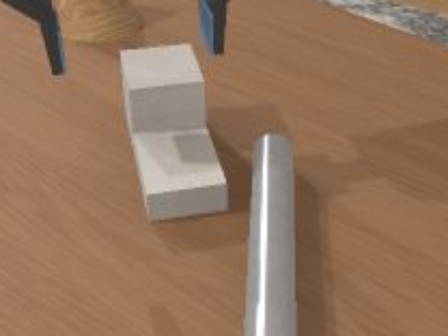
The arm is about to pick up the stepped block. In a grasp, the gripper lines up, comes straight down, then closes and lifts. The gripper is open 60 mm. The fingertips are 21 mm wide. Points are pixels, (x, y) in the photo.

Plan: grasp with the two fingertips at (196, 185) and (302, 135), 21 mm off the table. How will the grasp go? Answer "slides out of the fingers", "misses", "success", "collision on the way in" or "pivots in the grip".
misses
